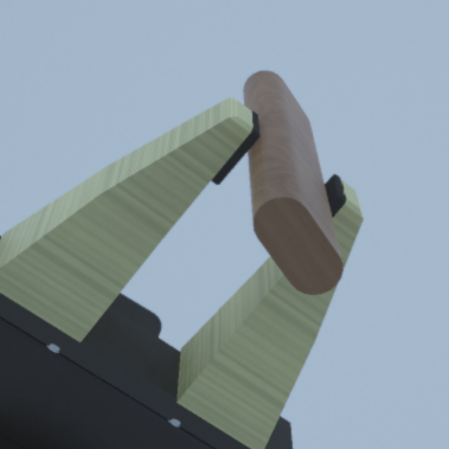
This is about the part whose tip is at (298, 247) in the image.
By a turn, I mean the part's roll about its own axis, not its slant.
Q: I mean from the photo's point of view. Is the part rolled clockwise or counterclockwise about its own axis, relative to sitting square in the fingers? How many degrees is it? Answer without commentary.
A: 18 degrees clockwise
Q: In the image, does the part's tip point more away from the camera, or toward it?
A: toward
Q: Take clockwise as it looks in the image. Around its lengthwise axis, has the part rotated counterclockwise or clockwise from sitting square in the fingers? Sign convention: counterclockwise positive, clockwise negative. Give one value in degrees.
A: -18
